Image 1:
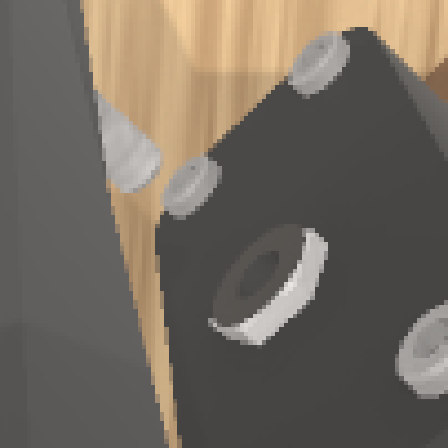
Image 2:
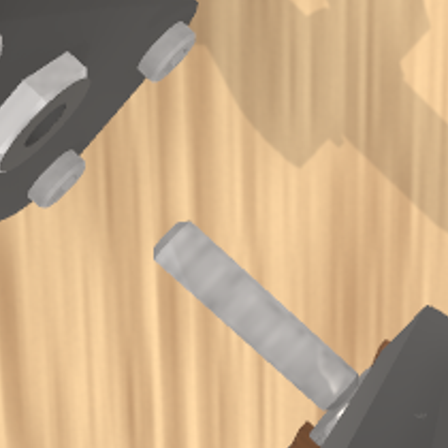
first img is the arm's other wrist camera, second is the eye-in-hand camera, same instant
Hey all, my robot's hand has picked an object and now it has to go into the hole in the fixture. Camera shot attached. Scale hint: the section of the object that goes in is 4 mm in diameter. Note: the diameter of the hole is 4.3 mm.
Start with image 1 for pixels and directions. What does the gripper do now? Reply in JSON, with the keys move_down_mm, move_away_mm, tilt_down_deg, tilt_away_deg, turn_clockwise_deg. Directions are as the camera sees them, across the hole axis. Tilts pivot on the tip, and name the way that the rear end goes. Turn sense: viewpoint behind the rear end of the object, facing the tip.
{"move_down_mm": 0.1, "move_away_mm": 0.1, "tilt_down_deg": 0, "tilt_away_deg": 0, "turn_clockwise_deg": 0}
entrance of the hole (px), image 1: [258, 275]
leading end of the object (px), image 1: [148, 176]
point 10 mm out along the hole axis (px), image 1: [161, 189]
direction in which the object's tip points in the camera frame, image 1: [0.71, 0.67, 0.22]
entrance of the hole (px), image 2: [45, 124]
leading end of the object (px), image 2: [166, 235]
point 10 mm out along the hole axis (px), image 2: [152, 220]
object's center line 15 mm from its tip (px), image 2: [317, 371]
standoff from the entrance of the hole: 11 mm
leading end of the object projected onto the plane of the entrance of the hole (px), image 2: [43, 126]
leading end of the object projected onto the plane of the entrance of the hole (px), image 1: [259, 274]
